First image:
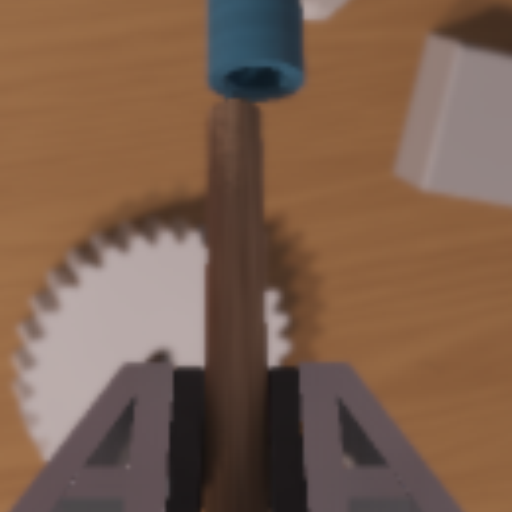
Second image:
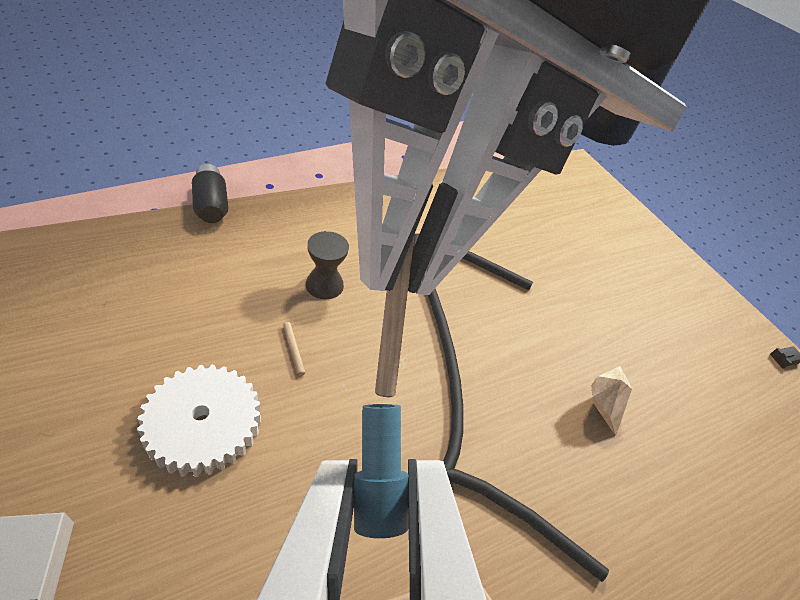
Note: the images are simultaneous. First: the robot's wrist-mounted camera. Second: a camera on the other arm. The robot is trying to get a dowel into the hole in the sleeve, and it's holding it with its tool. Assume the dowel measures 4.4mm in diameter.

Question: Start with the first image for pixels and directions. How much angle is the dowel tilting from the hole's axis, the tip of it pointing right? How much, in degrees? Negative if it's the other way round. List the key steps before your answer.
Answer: Tip at (235, 111)
20 mm back along its center line: (235, 349)
If it were straight, that would be at (236, 368)
The difference has a component of 0.2 px left
At about 14.19 px/mm, that's 0.2 / 14.19 = 0.0 mm
Its rear end leans asin(0.0 / 20) = 0° that way
=> 0

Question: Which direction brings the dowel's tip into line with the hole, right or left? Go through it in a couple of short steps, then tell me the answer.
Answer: Tip at (235, 111), hole at (256, 81)
Gap along the axis ≈ 2.1 mm
Pushed straight in, it lands at (234, 87)
Its miss has a component of 21.4 px left
Scale that way ≈ 12.45 px/mm
Offset = 21.4 / 12.45 = 1.7 mm
=> right

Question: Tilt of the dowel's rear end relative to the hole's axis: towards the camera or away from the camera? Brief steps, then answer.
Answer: If it were straight, the dowel would be seen about 65° from end-on
It's seen about 55° from end-on
Its rear end leans 65 - 55 = 10° towards the camera, so its tip points away from the camera
=> towards
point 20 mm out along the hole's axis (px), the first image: (260, 334)
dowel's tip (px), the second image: (384, 394)
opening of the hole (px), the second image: (381, 406)
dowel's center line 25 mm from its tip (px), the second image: (399, 274)
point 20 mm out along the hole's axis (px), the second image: (381, 307)
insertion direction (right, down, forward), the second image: [0.00, 1.00, -0.08]
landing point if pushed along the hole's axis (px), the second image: (384, 405)

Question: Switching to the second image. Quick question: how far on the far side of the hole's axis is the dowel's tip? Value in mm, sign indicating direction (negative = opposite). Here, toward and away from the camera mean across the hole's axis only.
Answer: 1.9

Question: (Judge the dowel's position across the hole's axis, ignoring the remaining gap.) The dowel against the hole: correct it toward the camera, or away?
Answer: toward the camera
